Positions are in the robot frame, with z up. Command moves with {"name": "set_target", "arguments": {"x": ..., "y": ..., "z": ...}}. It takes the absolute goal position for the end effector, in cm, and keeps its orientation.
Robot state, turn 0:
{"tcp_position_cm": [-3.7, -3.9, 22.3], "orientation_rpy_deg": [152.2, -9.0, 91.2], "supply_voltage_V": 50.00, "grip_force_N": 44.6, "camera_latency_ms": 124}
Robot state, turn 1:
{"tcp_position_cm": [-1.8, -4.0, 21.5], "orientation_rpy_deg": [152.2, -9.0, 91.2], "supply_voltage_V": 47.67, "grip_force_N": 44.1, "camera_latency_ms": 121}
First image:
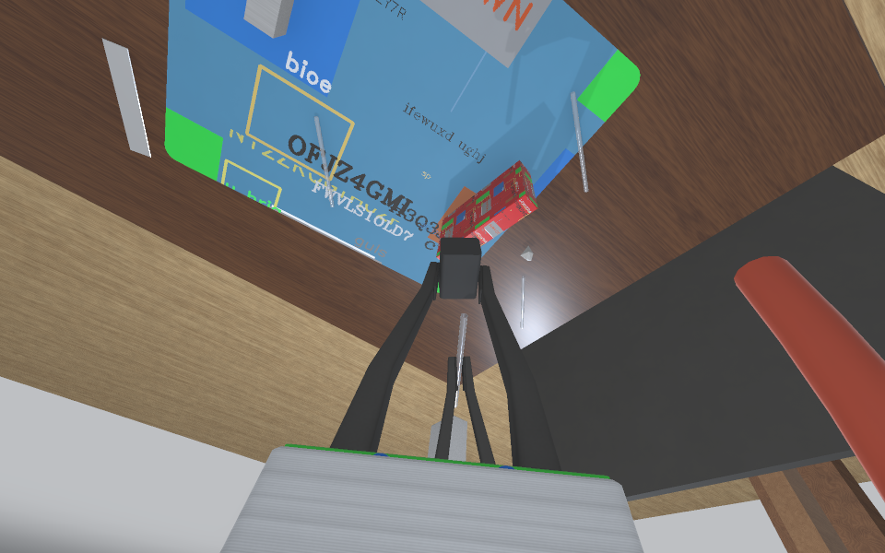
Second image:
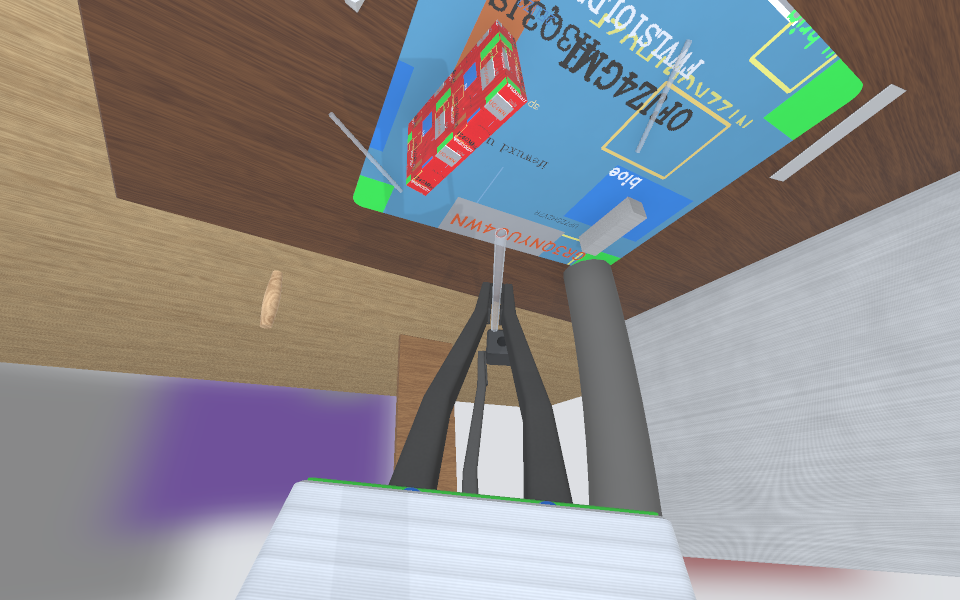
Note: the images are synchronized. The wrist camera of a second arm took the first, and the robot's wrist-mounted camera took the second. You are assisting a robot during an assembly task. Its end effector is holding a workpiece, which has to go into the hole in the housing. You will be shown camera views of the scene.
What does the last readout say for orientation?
[152.2, -9.0, 91.2]

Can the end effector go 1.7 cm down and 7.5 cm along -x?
{"name": "set_target", "arguments": {"x": -9.3, "y": -4.0, "z": 19.8}}

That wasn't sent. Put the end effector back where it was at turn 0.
{"name": "set_target", "arguments": {"x": -3.7, "y": -3.9, "z": 22.3}}
